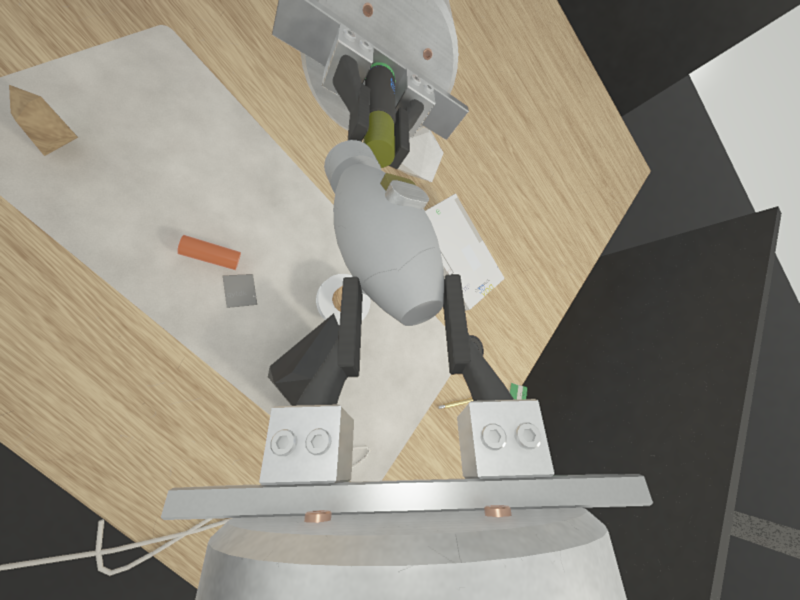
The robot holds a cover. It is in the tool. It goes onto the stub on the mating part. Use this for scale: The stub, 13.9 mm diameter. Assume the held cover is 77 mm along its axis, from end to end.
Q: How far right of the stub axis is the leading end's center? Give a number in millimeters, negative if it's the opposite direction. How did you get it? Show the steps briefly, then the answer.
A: Leading end at (349, 164), stub at (378, 154)
Gap along the axis ≈ 5.7 mm
Pushed straight on, it lands at (350, 155)
Its miss has a component of 28.3 px left
Scale that way ≈ 2.32 px/mm
Offset = 28.3 / 2.32 = 12.2 mm
Answer: -12.2
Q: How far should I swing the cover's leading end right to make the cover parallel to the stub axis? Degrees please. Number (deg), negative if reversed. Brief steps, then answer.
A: Leading end at (349, 164)
50 mm back along its center line: (391, 250)
If it were straight, that would be at (341, 259)
The difference has a component of 49.7 px right
At about 2.83 px/mm, that's 49.7 / 2.83 = 17.6 mm
Its rear end leans asin(17.6 / 50) = 21° that way, so its leading end points left
Answer: 21
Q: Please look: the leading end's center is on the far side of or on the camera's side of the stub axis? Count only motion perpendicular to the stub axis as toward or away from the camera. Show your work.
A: Leading end at (349, 164), stub at (378, 154)
Gap along the axis ≈ 5.7 mm
Pushed straight on, it lands at (350, 155)
Its miss has a component of 4.5 px away from the camera
Scale that way ≈ 2.03 px/mm
Offset = 4.5 / 2.03 = 2.2 mm
Answer: far side
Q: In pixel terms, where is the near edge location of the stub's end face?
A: (380, 140)
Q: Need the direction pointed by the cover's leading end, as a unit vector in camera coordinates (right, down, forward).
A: [-0.38, -0.81, 0.44]
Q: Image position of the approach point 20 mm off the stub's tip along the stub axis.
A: (377, 186)
